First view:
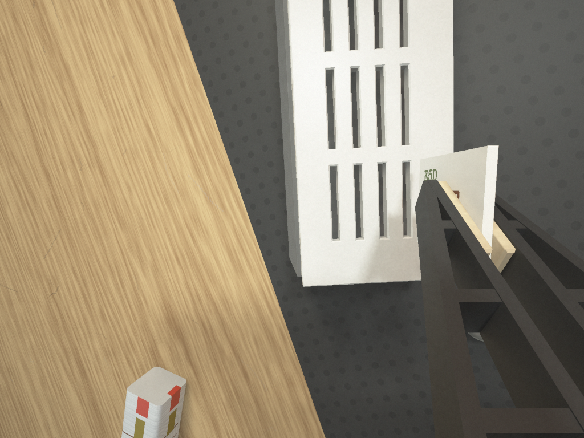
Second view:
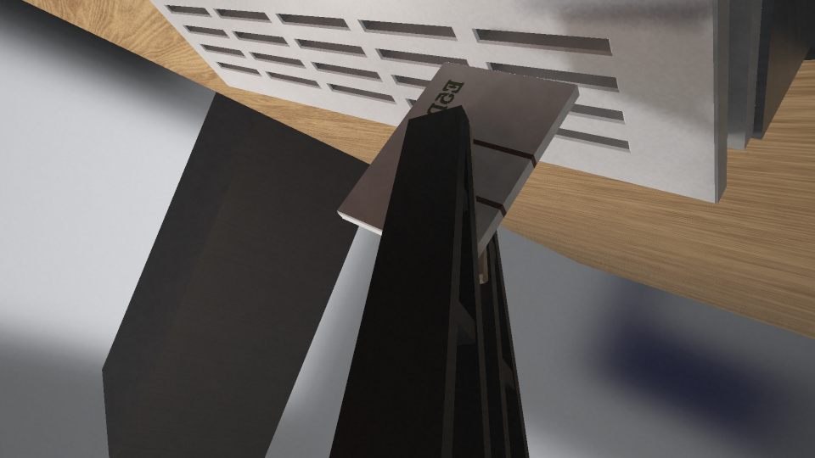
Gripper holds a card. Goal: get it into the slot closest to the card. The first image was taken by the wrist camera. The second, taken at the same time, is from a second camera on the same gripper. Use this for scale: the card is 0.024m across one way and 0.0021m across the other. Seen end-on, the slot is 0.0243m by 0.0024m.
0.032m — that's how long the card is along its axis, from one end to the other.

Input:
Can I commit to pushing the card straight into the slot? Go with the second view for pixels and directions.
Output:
No. Twist the card 3 degrees counterclockwise, as seen from its back end. Move the card 0.7 mm right and 0.7 mm to the far side. Then slide it straight in.
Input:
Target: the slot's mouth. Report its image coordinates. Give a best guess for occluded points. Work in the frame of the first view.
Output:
(407, 200)
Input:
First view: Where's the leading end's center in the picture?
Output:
(421, 200)
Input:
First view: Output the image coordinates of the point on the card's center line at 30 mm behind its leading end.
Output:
(483, 208)
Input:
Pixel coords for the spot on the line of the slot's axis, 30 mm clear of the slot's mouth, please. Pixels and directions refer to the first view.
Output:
(455, 205)
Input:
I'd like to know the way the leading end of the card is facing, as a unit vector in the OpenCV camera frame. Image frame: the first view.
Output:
[0.00, -0.11, 0.99]
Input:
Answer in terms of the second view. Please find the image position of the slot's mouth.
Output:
(536, 41)
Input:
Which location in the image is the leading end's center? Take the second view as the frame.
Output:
(507, 76)
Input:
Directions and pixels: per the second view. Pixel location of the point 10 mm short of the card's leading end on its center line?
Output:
(475, 124)
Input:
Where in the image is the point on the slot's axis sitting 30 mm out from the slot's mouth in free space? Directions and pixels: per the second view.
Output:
(440, 184)
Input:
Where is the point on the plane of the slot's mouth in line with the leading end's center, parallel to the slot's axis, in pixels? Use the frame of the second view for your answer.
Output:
(535, 36)
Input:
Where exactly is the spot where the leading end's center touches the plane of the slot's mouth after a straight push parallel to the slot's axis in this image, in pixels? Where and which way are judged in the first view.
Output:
(410, 199)
